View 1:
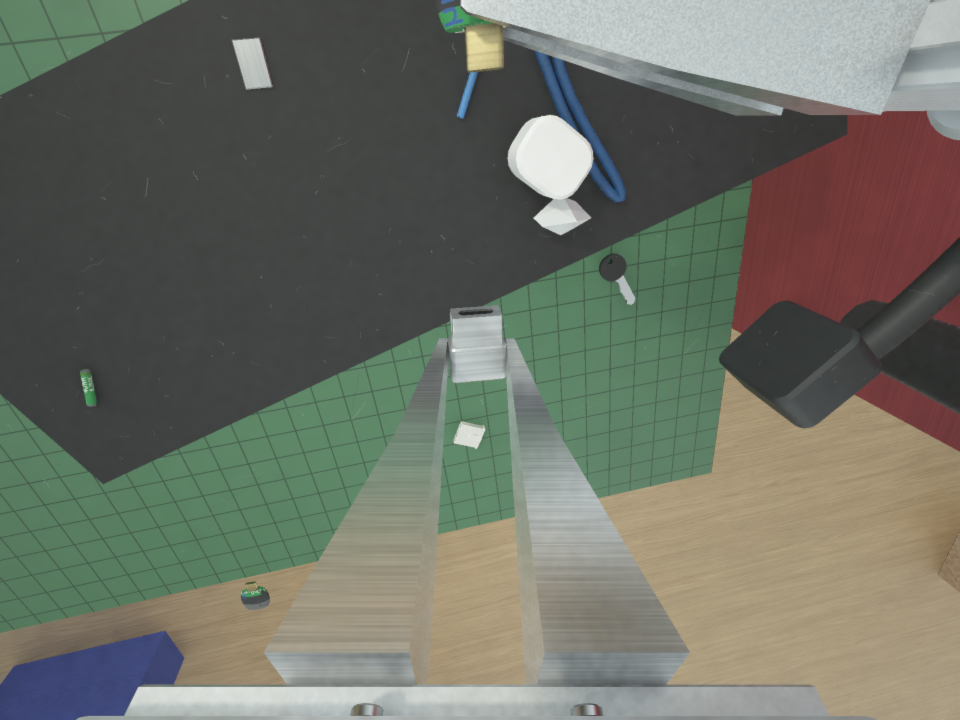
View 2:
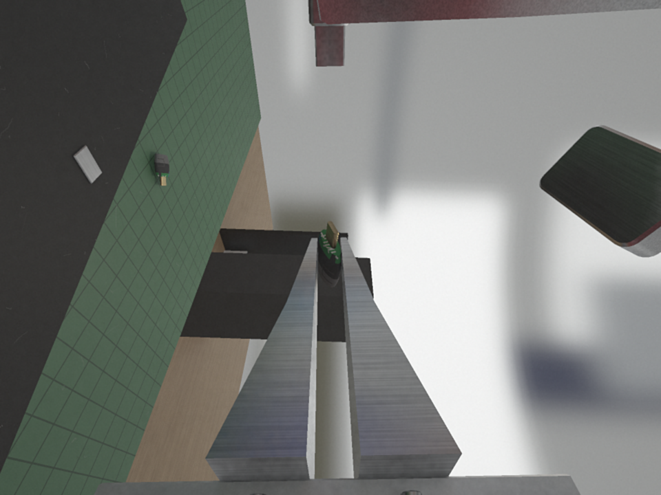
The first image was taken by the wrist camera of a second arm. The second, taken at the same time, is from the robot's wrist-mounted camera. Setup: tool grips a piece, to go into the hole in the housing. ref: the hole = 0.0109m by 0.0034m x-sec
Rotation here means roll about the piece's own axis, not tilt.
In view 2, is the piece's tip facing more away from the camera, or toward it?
Toward
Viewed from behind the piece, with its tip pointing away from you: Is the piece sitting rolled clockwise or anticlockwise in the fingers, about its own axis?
Clockwise
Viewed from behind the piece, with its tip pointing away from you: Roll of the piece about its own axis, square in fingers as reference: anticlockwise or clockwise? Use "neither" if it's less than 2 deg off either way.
Clockwise
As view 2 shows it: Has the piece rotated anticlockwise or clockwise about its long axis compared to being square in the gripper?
Anticlockwise
